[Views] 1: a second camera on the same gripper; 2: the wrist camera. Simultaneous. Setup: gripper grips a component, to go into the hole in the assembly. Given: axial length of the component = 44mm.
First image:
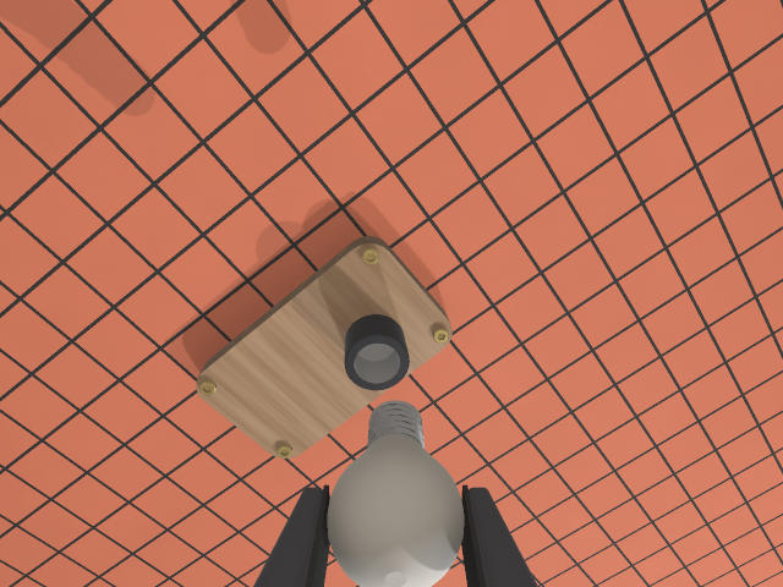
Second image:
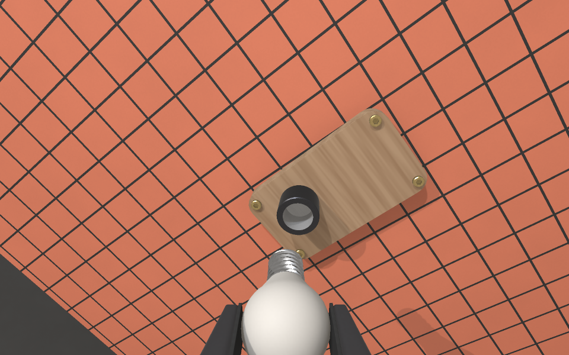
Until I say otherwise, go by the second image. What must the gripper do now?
Tilt the component's tail end 5° to the left, pivoting on its leading end. Move the component 2.7 mm to the right and 2.8 mm toward the viewer. Then guide it straight in.
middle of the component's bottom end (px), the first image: (395,421)
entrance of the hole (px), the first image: (377,363)
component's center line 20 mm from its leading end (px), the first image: (395,478)
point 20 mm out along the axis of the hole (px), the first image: (381,400)
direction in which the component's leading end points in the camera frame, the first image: [0.00, -0.38, 0.93]
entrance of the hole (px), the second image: (297,216)
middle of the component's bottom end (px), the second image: (285,262)
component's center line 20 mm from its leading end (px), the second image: (285,300)
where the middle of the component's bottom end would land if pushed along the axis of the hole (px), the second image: (291,221)
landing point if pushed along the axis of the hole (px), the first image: (386,356)
